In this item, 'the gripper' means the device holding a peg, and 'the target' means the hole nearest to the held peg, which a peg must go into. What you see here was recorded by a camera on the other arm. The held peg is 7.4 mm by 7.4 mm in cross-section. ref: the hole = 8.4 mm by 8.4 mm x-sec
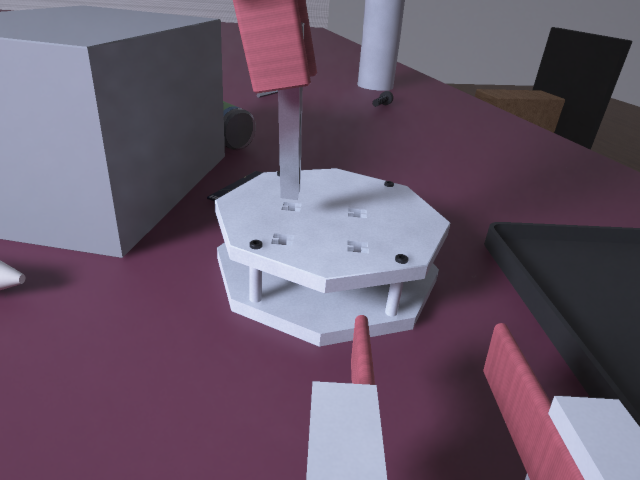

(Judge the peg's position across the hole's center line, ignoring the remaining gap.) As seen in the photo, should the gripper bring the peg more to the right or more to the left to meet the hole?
It should bring it more to the right.
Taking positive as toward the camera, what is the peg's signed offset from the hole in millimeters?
+9.6 mm
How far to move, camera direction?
9.6 mm away from the camera.
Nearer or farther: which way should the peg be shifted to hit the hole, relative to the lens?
Farther
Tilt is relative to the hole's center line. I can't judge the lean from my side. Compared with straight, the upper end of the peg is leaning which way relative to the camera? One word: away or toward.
toward
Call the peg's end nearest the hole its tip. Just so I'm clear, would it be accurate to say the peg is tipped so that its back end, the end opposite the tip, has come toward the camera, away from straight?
Yes
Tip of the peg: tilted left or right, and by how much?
Right by 2°
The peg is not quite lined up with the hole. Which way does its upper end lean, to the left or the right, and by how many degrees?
To the left, 2°
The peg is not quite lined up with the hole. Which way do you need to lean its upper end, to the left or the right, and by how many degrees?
To the right, 2°
